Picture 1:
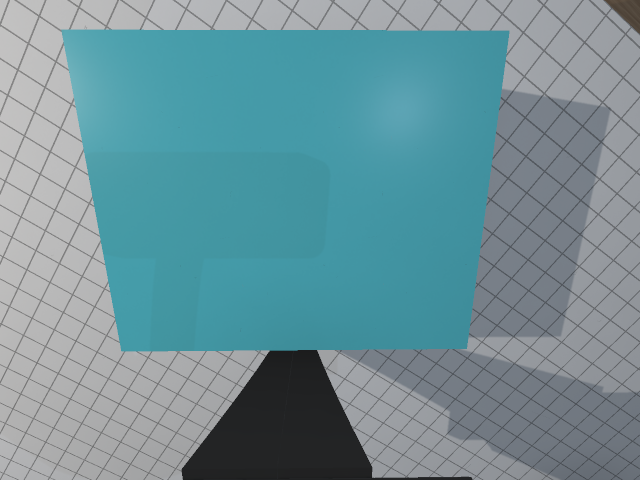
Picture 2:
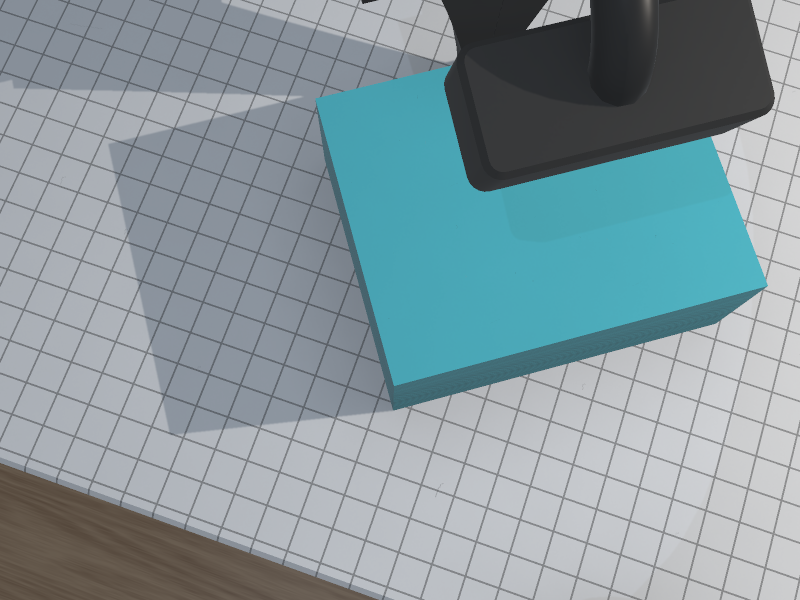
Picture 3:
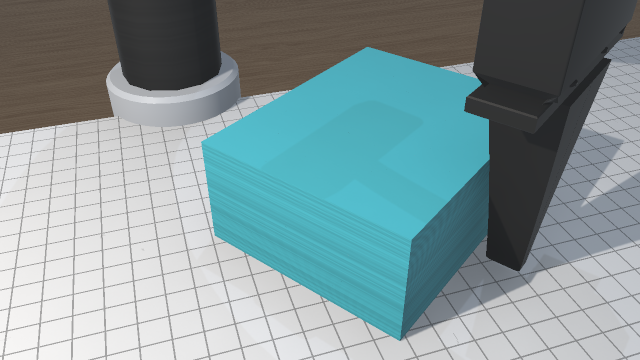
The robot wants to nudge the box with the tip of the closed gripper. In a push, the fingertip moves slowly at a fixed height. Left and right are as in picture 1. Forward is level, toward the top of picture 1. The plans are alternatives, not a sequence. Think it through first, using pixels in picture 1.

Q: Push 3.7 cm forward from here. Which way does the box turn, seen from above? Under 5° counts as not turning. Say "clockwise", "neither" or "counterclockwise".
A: Center of mass: (296, 200)
Path: (299, 322) to (298, 258)
Looking along the push, its line passes 0.1 cm left of the center of mass.
That leaves almost no lever to turn it.
Answer: neither

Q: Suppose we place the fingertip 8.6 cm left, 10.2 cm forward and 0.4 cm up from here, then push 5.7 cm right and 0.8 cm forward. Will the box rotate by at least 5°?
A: Center of mass: (296, 200)
Path: (106, 127) to (230, 108)
Looking along the push, its line passes 4.3 cm left of the center of mass.
Pushing on the left turns it clockwise.
Answer: Yes.

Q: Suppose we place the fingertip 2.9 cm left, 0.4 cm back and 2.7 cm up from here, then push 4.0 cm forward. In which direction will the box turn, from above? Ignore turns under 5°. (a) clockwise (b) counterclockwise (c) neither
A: Center of mass: (296, 200)
Path: (234, 358) to (228, 280)
Looking along the push, its line passes 3.1 cm left of the center of mass.
Pushing on the left turns it clockwise.
Answer: a

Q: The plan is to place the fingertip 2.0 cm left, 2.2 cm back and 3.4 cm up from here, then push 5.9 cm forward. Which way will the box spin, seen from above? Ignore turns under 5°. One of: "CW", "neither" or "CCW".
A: Center of mass: (296, 200)
Path: (252, 401) to (244, 284)
Looking along the push, its line passes 2.2 cm left of the center of mass.
Pushing on the left turns it clockwise.
Answer: CW
